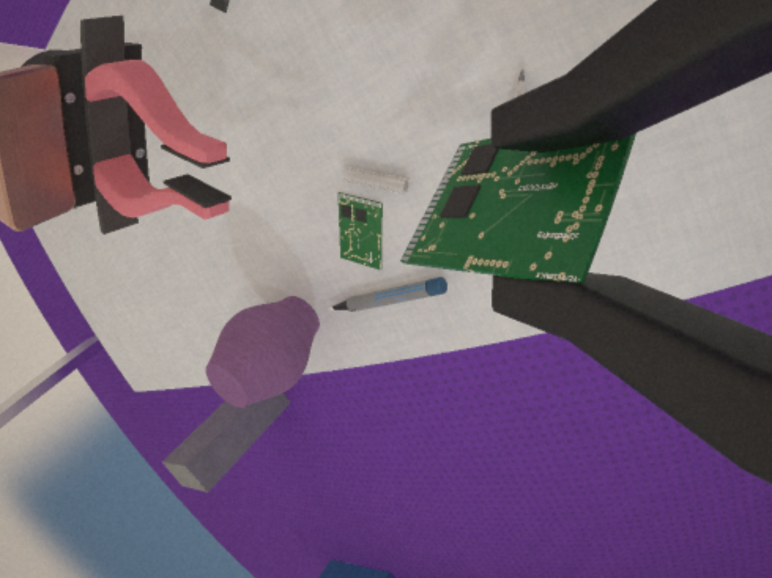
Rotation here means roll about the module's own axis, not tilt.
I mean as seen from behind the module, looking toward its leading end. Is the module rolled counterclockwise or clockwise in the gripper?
clockwise
